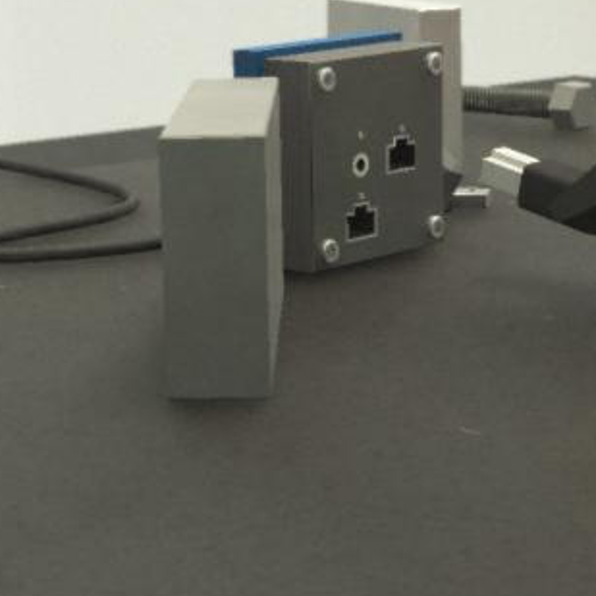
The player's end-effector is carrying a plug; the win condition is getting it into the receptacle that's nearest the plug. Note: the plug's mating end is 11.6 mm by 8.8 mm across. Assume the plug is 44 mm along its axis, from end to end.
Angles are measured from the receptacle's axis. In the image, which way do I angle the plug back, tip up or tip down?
Tip down
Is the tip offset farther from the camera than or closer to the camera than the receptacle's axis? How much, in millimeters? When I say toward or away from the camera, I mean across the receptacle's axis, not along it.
Farther, 0.1 mm
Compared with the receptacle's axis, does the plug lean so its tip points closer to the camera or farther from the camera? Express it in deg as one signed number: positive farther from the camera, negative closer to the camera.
+2
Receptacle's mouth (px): [401, 157]
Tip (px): [495, 167]
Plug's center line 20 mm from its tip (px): [549, 188]
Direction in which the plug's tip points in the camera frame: [-0.61, -0.32, 0.72]
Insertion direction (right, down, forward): [-0.67, -0.12, 0.73]
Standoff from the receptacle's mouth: 33.7 mm
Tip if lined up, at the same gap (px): [494, 167]
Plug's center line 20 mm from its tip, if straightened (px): [554, 173]
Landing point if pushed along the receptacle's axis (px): [401, 157]
